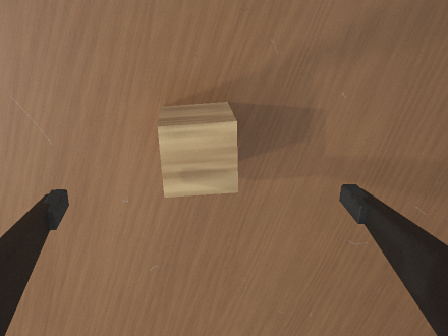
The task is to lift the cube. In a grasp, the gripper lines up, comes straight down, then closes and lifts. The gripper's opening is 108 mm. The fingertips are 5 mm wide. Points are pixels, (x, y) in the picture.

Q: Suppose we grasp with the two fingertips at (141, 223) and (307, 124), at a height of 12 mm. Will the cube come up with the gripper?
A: No
